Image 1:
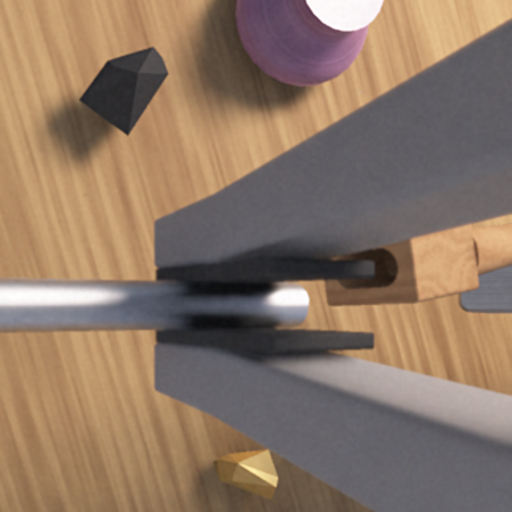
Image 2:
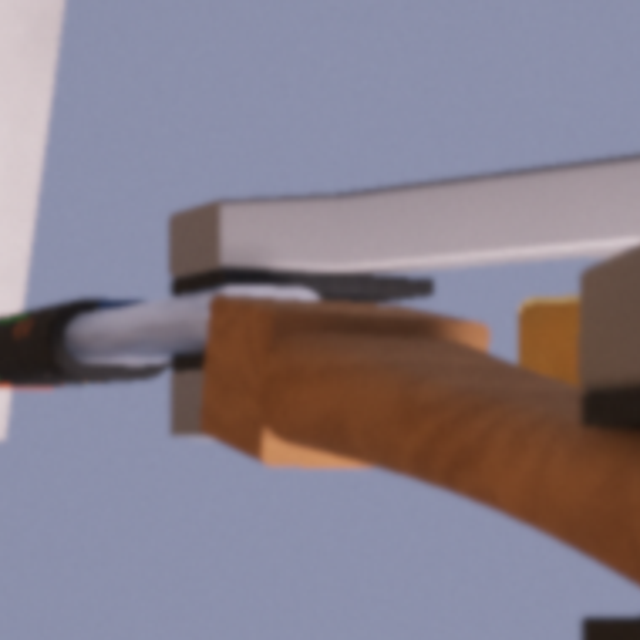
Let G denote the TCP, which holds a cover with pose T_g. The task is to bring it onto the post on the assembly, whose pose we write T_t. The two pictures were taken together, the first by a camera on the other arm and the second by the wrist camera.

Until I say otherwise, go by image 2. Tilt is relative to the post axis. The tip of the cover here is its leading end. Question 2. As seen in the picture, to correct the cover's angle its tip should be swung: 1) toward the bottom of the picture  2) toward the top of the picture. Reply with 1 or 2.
1
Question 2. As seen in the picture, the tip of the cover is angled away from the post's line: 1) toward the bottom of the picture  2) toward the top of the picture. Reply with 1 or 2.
2
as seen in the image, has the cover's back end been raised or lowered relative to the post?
it's been lowered.
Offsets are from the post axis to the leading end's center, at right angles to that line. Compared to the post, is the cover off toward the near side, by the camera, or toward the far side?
Toward the near side, 9 mm.
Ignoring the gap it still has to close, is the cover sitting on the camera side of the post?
Yes
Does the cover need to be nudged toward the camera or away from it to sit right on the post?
Away from it
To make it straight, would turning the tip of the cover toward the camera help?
Yes
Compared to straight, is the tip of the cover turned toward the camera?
No
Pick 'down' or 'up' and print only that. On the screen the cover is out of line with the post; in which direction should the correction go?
up
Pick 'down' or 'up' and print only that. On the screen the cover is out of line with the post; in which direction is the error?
down
